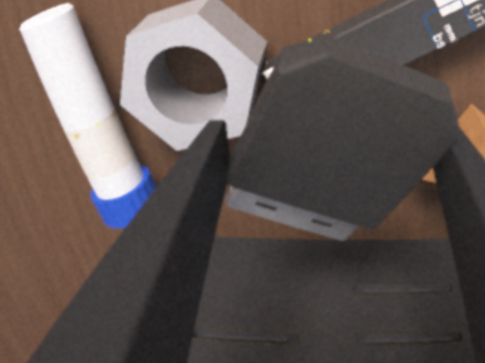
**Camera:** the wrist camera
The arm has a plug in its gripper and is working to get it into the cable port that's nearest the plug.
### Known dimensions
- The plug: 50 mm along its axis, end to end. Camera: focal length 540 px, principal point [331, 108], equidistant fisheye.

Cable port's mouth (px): [244, 336]
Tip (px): [287, 218]
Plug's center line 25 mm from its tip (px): [330, 156]
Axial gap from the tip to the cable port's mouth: 42.8 mm
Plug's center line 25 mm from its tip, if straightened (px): [282, 124]
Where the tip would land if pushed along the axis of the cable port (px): [295, 334]
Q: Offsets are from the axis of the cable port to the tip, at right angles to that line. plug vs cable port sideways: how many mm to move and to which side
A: 14.5 mm, left
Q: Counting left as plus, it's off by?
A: -14.5 mm
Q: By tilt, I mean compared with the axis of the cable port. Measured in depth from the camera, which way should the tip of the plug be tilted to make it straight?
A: Toward the camera
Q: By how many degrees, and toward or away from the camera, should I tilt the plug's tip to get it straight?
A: 22.7 degrees, toward the camera.
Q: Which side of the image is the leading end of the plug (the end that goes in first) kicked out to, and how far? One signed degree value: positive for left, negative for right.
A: 20.0°
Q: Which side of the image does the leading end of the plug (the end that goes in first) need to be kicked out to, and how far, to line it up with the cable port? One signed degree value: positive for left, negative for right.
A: -20.0°
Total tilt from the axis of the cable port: 29.9°
